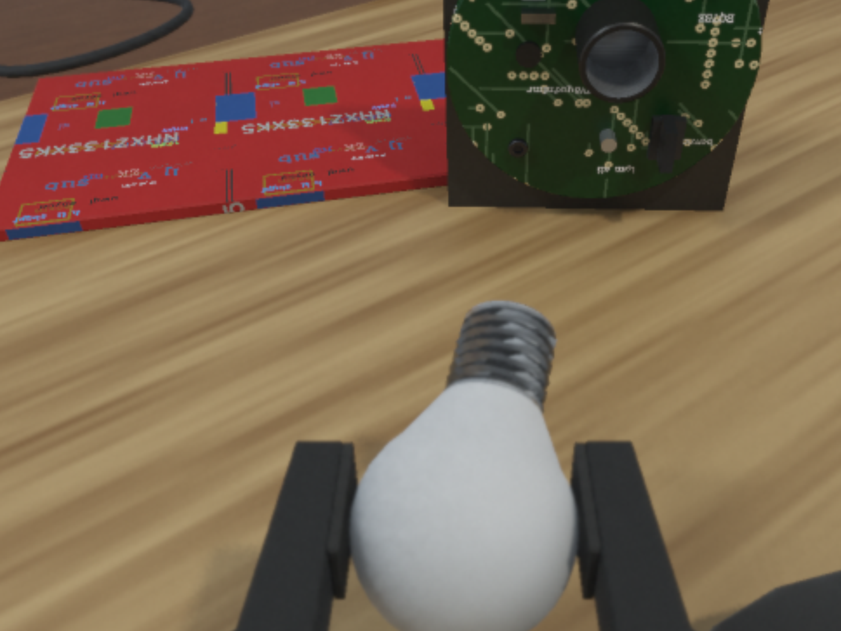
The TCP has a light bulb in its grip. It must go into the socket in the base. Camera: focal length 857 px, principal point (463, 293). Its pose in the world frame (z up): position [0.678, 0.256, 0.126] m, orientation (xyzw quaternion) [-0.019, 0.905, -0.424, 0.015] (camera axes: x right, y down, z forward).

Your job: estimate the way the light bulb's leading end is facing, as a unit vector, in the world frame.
[-0.17, -0.96, 0.21]
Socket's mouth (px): (622, 64)
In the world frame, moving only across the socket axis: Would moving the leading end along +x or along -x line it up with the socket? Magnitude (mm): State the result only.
-x, 22.3 mm
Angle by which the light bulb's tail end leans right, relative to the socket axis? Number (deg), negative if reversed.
-11.7
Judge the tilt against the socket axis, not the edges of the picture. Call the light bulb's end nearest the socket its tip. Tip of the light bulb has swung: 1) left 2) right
2
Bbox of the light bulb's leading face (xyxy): [464, 298, 556, 355]
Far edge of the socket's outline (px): (624, 97)
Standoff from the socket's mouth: 74.0 mm
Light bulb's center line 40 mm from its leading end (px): (446, 604)
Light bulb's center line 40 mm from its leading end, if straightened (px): (507, 577)
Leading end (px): (510, 328)
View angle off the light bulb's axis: 54.7°
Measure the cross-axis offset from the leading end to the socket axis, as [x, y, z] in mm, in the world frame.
[-22.3, 0.0, 6.2]
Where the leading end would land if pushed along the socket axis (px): (512, 91)
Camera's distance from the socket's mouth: 18.4 cm
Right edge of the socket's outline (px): (658, 60)
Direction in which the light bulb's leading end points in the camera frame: [0.21, -0.77, 0.60]
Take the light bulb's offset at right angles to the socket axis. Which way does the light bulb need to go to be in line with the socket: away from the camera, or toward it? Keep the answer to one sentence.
It needs to go toward the camera.
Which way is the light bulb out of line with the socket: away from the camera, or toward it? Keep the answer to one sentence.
It is out of line away from the camera.
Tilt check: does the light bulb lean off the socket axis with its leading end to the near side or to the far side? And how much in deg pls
Near side, 10.5°
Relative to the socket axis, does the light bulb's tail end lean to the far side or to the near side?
Far side
